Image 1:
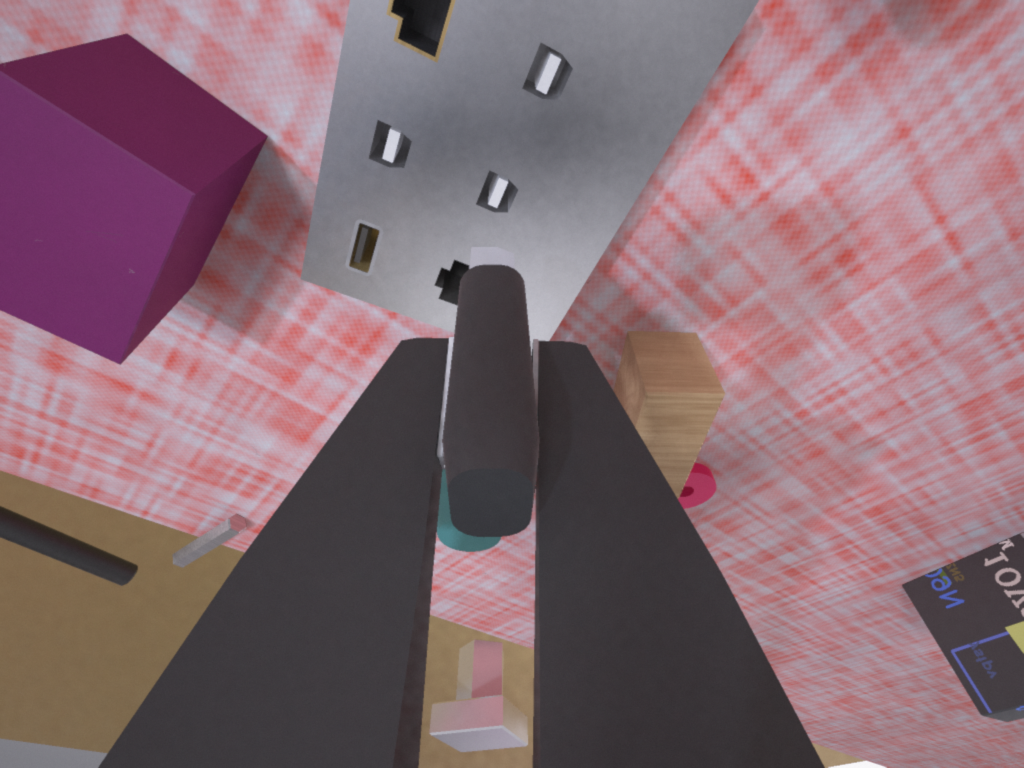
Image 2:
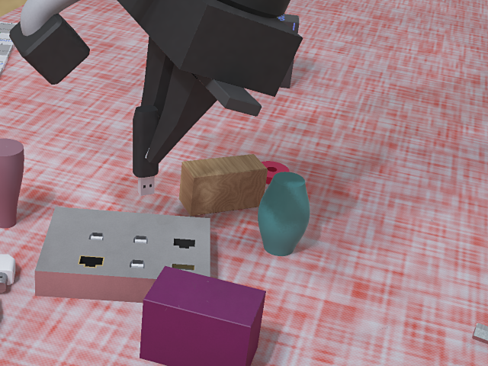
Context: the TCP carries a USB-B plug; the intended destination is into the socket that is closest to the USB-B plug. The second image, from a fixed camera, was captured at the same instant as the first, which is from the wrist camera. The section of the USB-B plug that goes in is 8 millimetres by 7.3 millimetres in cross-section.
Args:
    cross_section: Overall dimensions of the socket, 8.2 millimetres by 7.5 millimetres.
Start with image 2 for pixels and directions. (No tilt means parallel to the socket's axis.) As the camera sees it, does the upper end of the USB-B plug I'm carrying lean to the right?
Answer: No
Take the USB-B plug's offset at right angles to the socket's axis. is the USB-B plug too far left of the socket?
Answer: no
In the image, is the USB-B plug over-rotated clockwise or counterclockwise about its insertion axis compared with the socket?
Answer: counterclockwise
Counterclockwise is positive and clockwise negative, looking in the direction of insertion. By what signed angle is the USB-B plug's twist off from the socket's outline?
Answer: +23°
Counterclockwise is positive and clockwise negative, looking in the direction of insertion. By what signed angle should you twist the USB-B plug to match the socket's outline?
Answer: -23°
